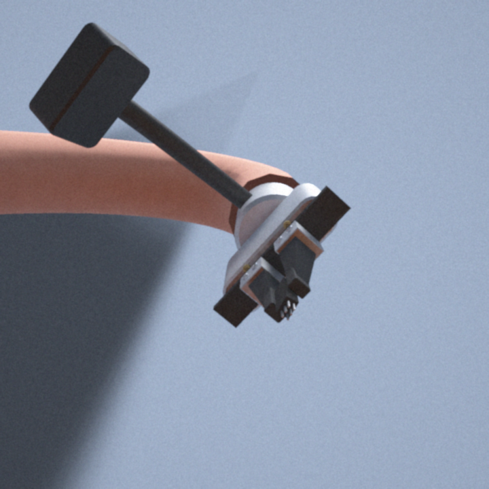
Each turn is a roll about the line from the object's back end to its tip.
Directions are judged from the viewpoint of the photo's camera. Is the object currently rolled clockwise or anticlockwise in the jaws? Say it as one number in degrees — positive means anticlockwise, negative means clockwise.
12.6
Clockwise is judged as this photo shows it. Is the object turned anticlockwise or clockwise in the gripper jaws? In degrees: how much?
12.6 deg anticlockwise
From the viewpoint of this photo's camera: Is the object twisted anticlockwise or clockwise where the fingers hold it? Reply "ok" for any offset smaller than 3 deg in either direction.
Anticlockwise
